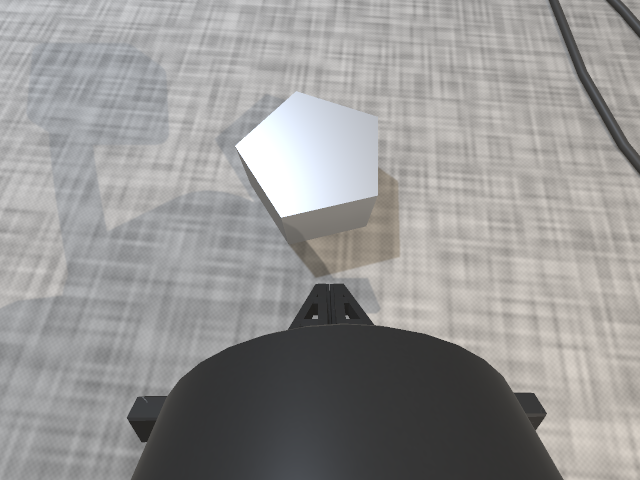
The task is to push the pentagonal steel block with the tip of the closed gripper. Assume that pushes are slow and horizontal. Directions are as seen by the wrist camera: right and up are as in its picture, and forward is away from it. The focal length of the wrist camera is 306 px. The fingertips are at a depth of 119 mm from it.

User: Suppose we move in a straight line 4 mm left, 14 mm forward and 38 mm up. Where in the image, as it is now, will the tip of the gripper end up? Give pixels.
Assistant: (319, 195)

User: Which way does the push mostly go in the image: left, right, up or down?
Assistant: up

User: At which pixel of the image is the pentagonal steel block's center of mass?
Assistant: (314, 171)

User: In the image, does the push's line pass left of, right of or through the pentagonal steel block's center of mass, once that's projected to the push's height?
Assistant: Through it

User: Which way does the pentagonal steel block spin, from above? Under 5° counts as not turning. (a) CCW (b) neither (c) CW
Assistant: b
